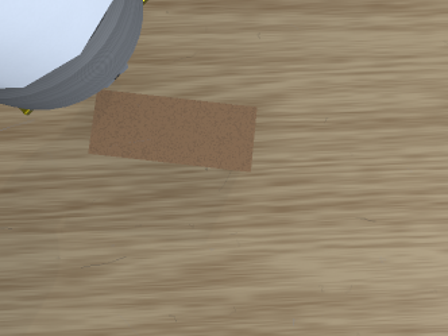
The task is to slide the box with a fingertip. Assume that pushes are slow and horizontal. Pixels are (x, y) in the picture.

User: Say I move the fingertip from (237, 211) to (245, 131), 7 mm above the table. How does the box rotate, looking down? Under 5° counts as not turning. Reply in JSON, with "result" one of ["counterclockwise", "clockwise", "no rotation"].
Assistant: {"result": "counterclockwise"}
